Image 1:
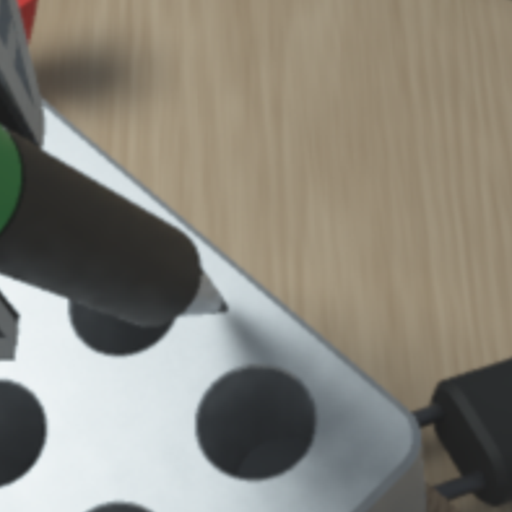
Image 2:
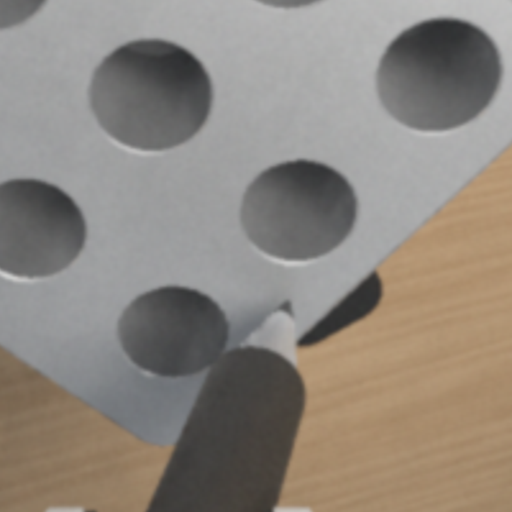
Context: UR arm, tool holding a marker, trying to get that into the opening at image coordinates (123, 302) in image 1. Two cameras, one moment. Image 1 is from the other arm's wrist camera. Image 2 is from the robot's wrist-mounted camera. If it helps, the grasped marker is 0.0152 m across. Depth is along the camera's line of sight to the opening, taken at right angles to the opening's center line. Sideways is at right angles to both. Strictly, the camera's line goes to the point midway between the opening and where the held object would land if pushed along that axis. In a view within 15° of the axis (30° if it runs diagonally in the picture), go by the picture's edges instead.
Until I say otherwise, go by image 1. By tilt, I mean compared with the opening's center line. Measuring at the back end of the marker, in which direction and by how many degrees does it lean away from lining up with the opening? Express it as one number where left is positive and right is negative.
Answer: +14°
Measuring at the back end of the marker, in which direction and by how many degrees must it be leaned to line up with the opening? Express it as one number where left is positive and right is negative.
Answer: -14°
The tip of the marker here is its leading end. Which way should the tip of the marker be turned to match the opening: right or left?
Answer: Left
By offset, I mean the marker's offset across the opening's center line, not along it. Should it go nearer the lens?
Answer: No
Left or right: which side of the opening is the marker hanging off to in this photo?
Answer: right
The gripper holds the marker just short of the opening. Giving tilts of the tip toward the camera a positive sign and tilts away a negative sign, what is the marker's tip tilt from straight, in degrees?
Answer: -7°
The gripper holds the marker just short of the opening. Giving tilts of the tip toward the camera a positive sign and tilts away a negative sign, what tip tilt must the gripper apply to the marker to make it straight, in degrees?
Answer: +7°
